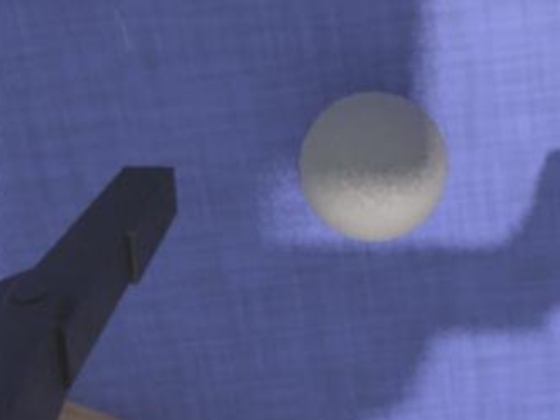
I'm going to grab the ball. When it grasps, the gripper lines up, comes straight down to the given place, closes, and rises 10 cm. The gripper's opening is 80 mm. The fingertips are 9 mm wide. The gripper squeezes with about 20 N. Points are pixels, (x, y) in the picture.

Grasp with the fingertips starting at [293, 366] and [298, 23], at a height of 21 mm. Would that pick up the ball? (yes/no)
no
